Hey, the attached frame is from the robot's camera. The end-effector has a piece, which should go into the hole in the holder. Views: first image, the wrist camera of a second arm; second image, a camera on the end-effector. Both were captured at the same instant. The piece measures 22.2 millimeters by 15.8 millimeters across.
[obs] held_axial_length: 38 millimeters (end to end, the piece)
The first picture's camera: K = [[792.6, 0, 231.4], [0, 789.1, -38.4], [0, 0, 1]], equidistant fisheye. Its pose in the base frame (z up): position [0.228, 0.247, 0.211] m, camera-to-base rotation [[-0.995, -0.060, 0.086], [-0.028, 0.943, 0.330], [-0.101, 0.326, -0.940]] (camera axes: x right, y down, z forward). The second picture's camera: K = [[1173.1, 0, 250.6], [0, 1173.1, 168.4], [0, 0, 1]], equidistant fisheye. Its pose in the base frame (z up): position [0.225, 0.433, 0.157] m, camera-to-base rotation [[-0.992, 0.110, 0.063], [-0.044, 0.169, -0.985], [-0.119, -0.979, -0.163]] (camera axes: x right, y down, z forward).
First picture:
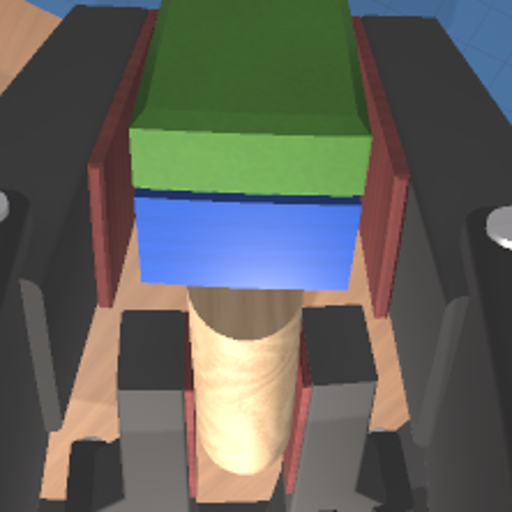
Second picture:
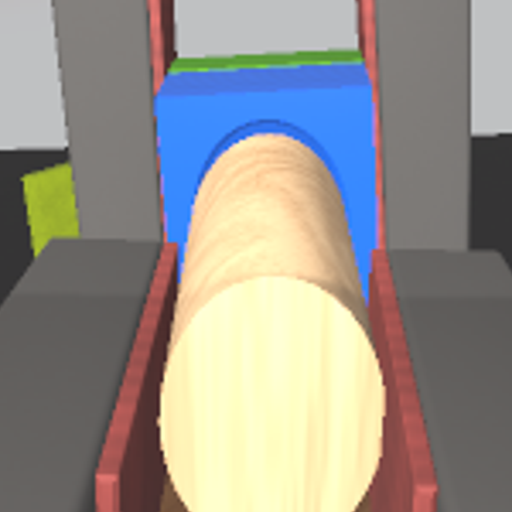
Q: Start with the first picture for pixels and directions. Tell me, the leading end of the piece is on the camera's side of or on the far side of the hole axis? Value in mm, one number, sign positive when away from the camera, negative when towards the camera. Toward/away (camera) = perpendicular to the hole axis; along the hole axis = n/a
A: -2.3
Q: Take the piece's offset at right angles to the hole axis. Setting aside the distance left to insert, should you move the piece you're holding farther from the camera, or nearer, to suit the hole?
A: Farther
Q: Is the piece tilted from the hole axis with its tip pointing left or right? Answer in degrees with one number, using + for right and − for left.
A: -1
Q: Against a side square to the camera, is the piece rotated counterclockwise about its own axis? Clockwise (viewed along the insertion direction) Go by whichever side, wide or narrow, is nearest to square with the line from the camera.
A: no
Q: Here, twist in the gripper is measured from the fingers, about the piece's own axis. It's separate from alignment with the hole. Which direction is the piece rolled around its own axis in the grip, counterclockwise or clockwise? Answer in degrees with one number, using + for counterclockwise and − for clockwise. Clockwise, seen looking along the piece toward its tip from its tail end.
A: 1
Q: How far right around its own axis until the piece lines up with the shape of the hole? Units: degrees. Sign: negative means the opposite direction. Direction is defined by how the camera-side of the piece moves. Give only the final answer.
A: -4
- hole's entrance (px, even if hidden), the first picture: (248, 200)
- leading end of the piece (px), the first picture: (245, 276)
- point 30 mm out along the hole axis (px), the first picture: (242, 340)
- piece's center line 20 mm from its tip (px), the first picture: (244, 360)
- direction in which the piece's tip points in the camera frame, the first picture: [-0.01, -0.90, -0.43]
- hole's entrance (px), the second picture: (271, 224)
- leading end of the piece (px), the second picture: (268, 242)
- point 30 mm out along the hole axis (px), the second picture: (266, 336)
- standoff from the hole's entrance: 12.2 mm
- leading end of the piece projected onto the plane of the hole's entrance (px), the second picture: (270, 204)
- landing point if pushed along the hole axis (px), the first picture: (247, 212)
